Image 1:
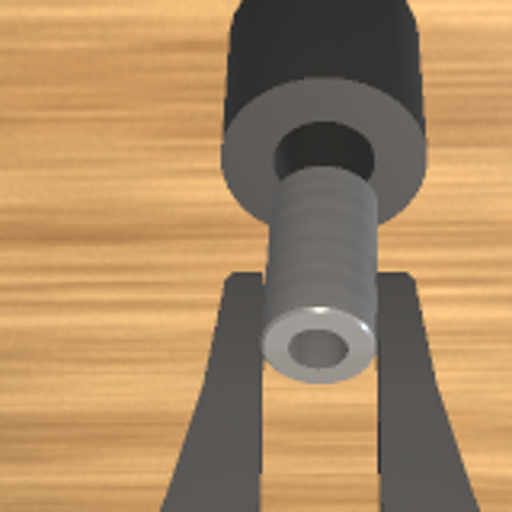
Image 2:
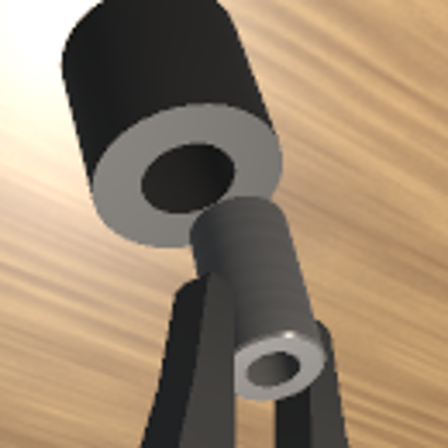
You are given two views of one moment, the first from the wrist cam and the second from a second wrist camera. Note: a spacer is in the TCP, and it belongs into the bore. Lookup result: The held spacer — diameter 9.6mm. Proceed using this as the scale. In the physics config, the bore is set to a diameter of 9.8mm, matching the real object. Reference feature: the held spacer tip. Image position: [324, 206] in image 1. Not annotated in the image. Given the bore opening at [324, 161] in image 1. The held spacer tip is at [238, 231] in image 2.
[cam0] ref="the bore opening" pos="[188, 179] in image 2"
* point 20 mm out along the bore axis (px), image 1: [324, 308]
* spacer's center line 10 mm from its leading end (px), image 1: [320, 286]
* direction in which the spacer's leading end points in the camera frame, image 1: [0.03, -0.72, 0.69]
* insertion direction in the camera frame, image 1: [0.00, -0.69, 0.72]
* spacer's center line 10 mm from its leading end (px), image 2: [258, 309]
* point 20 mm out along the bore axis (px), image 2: [234, 325]
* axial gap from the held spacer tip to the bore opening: 10.9 mm
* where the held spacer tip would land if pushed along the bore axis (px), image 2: [213, 155]
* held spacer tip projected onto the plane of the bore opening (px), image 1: [324, 130]
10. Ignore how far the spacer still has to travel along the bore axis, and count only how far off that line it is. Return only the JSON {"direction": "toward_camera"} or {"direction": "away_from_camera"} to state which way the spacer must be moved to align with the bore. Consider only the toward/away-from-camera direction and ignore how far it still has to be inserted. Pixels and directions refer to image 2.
{"direction": "away_from_camera"}
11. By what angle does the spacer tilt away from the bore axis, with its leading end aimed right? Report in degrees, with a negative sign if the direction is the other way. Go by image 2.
3
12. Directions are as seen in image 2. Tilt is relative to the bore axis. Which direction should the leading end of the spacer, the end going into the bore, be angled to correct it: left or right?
left
